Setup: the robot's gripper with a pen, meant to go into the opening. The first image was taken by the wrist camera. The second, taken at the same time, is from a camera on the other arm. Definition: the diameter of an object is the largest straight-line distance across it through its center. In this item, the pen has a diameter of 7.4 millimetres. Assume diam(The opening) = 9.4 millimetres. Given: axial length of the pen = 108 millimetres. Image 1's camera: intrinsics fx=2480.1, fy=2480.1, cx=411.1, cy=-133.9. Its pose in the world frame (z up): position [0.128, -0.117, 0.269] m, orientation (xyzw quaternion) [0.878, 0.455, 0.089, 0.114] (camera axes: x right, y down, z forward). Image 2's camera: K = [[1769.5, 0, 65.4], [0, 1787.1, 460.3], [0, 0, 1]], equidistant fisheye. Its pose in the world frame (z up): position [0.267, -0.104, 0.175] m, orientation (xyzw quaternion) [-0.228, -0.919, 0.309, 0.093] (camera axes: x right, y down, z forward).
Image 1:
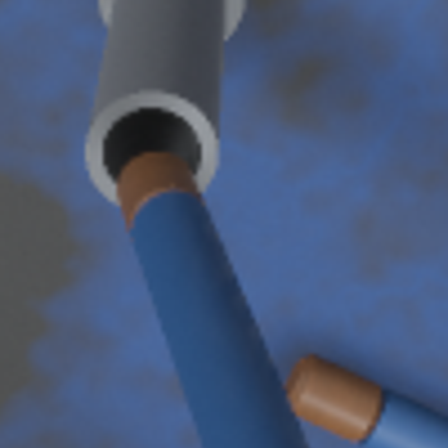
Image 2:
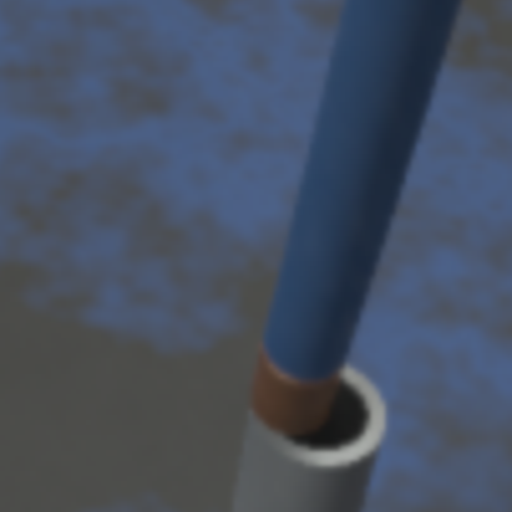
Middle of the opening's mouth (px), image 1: (151, 153)
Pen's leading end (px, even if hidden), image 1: (154, 184)
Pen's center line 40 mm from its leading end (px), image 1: (226, 372)
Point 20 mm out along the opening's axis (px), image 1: (140, 243)
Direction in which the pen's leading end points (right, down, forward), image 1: [-0.24, -0.25, 0.94]
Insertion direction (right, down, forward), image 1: [-0.05, -0.28, 0.96]
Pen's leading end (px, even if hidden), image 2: (288, 404)
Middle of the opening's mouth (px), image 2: (319, 410)
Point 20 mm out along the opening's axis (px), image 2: (352, 256)
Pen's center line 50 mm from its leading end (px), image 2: (389, 46)
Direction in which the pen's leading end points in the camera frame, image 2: [-0.03, 0.45, 0.89]
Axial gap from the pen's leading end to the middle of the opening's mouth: 1 mm
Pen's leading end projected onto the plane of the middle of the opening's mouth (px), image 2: (287, 408)
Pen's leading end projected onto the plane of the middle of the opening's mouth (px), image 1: (154, 181)
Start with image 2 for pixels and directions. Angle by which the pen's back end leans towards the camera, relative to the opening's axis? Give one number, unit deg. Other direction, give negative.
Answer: +11
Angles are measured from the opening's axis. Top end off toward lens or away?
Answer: toward
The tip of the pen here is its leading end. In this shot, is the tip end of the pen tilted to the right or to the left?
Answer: It's tilted to the left.
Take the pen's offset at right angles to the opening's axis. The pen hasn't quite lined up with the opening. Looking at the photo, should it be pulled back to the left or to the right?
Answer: It should be pulled back to the right.
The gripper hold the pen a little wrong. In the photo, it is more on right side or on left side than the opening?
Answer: Left side
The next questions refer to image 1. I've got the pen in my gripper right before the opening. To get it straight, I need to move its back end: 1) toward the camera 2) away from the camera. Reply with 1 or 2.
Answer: 2
